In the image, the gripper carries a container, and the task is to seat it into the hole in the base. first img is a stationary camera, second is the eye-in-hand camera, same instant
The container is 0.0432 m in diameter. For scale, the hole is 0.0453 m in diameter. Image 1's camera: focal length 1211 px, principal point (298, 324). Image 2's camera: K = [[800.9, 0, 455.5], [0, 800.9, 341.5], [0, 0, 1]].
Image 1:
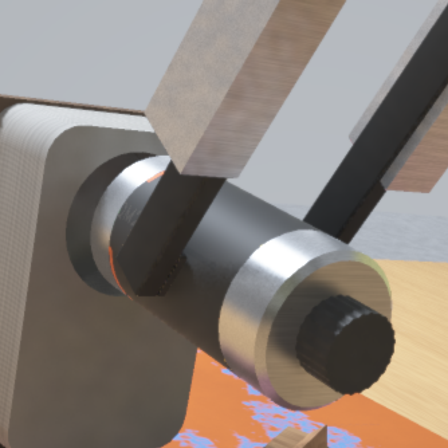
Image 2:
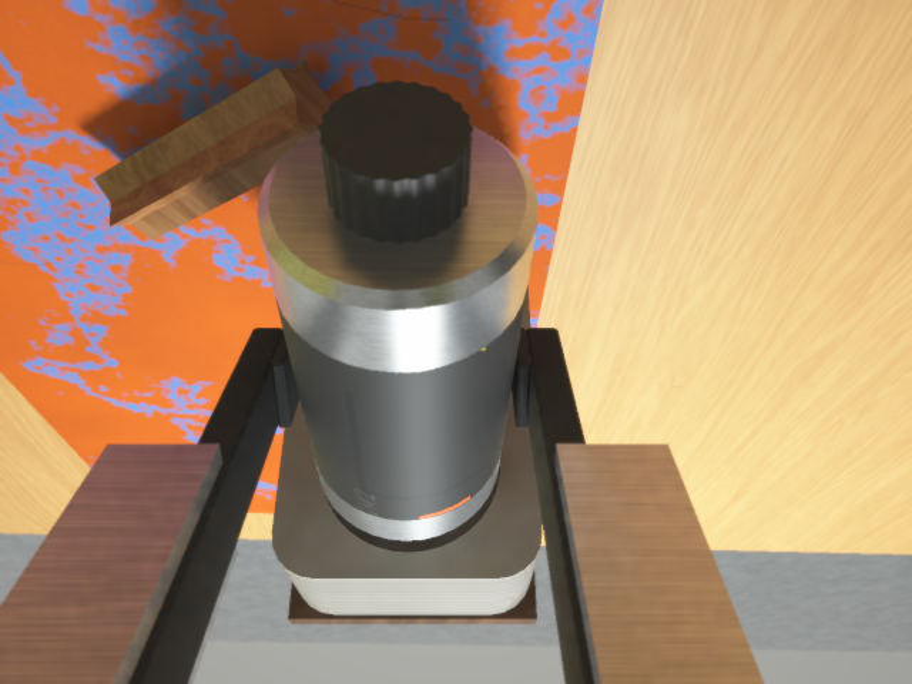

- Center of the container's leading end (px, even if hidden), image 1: (152, 224)
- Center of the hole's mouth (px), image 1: (131, 225)
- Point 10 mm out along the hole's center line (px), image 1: (149, 233)
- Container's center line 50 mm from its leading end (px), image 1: (247, 283)
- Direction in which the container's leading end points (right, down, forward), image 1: [-0.59, -0.38, 0.71]
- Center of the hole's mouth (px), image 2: (410, 463)
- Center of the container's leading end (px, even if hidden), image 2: (408, 458)
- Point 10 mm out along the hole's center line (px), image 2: (409, 447)
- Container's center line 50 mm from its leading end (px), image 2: (404, 333)
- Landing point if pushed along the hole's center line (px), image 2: (411, 475)
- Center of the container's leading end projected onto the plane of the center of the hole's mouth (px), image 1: (133, 215)
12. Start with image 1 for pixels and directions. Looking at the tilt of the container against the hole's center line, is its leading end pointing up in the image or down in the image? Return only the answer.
Up
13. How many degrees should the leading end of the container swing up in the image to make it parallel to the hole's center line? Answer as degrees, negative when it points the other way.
-5
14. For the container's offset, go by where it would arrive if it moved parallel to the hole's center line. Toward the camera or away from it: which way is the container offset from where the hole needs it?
Toward
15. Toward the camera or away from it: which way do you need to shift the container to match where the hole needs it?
Away
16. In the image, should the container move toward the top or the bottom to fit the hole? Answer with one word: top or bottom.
bottom
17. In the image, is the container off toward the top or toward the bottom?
Top
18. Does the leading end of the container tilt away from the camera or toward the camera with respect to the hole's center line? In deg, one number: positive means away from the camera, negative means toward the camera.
0
